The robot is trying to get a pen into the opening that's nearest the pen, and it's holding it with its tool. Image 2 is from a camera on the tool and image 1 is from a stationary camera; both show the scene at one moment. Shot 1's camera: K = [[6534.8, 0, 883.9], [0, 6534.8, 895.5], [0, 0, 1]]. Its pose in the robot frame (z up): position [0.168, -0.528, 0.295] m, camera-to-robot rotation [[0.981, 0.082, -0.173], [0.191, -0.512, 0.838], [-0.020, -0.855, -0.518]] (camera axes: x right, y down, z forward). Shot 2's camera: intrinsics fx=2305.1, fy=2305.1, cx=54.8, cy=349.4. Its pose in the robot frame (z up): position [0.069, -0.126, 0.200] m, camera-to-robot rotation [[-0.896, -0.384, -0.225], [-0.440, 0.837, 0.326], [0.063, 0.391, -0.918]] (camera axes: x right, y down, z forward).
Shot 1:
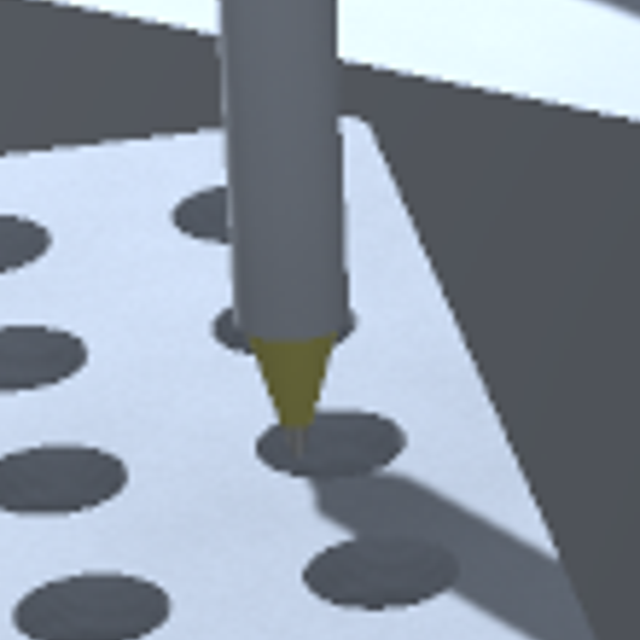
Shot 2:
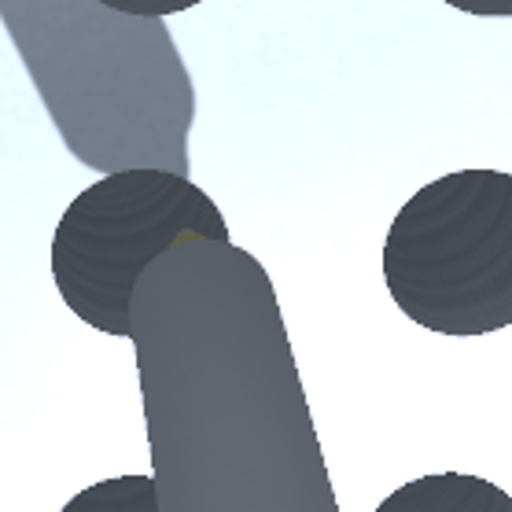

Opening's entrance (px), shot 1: x=331, y=443
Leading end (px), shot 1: x=297, y=455
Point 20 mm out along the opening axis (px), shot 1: x=315, y=214
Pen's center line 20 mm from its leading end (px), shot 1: x=286, y=220
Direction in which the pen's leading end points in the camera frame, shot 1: [0.00, 0.88, 0.48]
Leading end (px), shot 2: x=186, y=234
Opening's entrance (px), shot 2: x=141, y=255
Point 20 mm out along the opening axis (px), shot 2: x=174, y=375
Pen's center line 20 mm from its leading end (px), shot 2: x=215, y=364
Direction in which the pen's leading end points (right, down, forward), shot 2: [-0.03, -0.42, 0.91]
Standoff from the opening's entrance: 0.2 mm
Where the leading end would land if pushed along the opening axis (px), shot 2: x=186, y=233
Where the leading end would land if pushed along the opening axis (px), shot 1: x=297, y=457
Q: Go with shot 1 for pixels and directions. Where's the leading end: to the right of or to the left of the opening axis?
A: Left
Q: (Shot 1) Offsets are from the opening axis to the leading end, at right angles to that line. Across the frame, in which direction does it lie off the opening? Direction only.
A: left
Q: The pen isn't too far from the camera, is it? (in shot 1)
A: No, it isn't.
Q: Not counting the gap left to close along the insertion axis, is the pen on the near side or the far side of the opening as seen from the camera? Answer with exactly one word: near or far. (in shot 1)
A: near
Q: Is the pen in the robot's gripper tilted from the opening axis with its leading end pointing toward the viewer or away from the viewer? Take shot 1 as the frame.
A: Toward
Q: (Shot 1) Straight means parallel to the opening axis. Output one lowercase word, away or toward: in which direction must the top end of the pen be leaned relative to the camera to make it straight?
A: toward
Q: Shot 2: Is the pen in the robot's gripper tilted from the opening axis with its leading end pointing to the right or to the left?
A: Right
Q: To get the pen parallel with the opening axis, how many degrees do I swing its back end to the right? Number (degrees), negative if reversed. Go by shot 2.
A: 2
